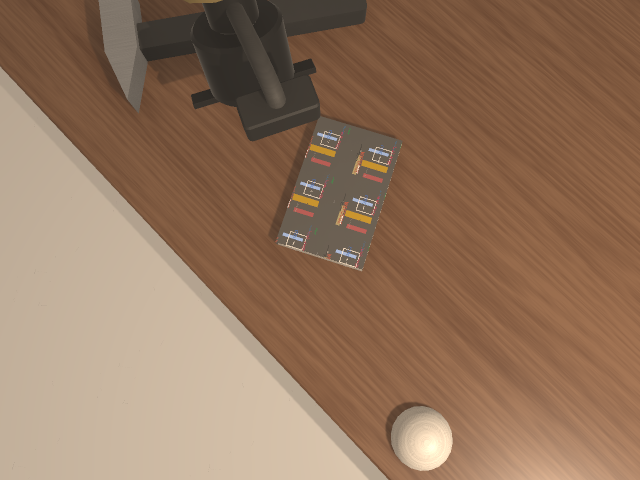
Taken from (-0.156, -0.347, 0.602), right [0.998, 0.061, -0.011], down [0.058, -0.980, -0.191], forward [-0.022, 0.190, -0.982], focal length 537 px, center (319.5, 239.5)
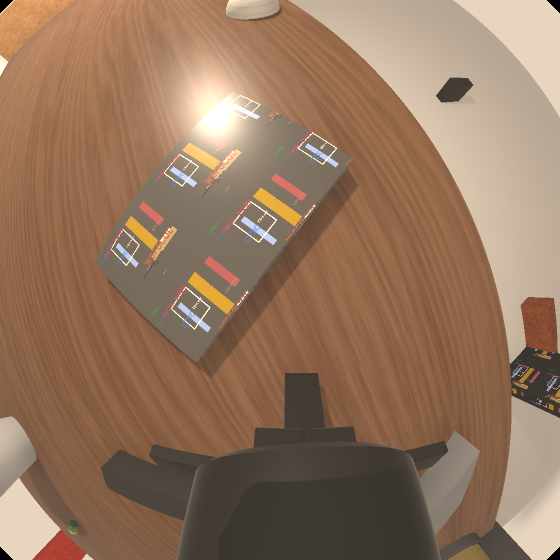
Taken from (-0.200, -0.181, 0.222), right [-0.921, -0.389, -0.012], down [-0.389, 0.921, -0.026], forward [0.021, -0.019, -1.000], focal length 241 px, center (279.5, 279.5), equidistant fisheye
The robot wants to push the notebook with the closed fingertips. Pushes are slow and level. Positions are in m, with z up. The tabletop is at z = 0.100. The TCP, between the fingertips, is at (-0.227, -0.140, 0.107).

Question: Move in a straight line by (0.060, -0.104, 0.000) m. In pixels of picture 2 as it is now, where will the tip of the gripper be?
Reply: (270, 153)

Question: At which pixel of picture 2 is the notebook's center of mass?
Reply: (211, 208)

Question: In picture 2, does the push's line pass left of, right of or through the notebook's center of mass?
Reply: Right of it

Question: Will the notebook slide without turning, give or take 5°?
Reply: No.

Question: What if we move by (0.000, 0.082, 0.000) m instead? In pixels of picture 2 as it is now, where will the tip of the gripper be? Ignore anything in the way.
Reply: (245, 483)

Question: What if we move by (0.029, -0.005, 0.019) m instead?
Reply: (243, 364)
